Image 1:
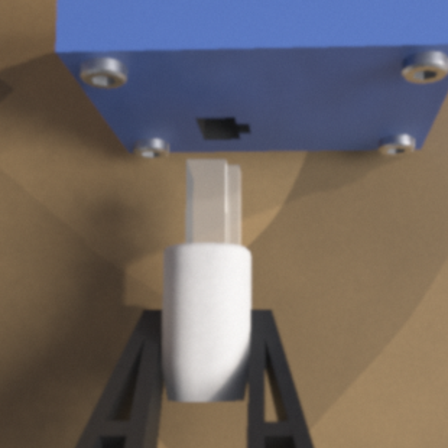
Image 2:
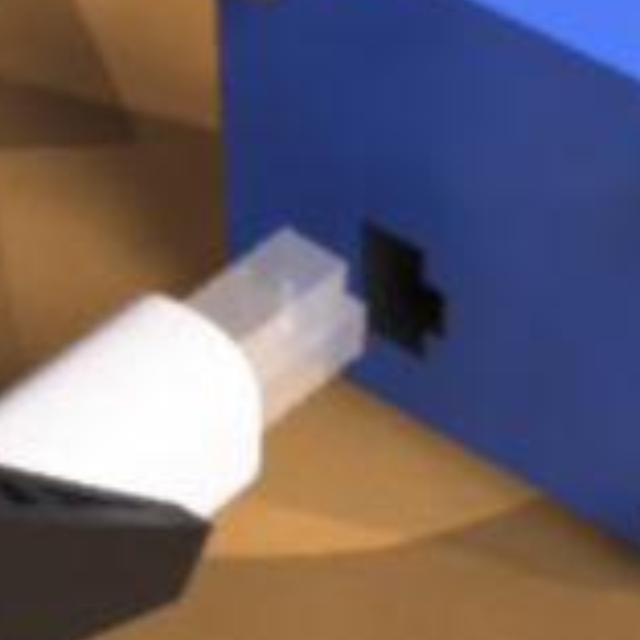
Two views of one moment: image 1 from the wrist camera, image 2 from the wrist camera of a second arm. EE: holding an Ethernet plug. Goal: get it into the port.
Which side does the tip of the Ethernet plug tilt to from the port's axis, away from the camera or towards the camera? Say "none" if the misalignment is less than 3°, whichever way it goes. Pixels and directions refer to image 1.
none

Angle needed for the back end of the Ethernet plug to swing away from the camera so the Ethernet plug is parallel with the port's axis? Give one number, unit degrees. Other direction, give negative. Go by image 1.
0

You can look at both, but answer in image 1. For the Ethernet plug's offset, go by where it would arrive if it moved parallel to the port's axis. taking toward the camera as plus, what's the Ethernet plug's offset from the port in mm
+3.8 mm

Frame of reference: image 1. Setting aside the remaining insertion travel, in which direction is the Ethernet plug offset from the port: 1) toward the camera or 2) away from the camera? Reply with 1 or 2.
1
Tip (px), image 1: (208, 168)
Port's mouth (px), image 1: (218, 129)
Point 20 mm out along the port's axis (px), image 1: (218, 236)
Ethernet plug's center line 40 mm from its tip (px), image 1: (206, 396)
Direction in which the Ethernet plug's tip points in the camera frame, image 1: [0.00, -0.99, 0.12]
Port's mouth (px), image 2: (392, 289)
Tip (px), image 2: (316, 296)
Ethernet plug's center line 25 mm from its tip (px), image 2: (110, 452)
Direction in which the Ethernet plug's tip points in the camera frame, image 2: [0.64, -0.57, 0.52]
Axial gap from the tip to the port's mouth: 8.5 mm
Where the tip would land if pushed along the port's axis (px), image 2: (381, 246)
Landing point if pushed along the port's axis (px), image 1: (209, 121)
